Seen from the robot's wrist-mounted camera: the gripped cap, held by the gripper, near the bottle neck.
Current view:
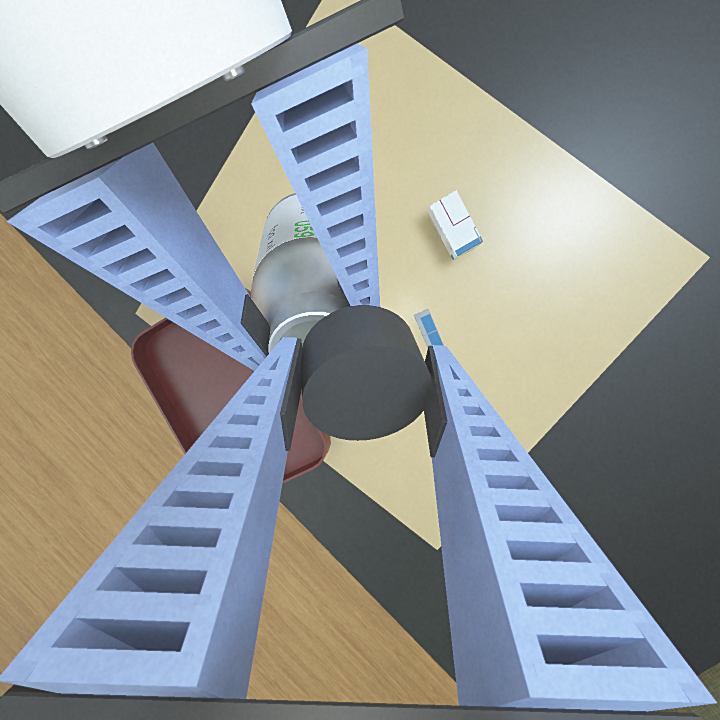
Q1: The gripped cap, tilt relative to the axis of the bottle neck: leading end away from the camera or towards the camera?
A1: Away
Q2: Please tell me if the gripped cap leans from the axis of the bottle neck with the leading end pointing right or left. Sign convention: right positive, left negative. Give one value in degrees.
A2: -1.1
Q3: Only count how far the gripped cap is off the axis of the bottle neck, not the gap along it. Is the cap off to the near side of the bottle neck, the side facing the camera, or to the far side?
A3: near
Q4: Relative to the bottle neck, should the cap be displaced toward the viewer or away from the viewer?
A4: Away from the viewer
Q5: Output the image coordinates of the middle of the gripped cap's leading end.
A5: [358, 354]
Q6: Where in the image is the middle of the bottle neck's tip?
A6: [315, 351]
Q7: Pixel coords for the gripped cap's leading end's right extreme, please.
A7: [414, 347]
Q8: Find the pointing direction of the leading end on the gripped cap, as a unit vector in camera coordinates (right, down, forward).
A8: [-0.14, -0.63, 0.77]
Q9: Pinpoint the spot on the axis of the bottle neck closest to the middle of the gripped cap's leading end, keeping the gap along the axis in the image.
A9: [316, 365]
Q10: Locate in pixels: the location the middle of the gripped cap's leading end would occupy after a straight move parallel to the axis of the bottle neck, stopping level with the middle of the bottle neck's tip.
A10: [356, 341]
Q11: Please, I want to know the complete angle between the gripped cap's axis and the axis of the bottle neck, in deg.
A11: 2.1 degrees
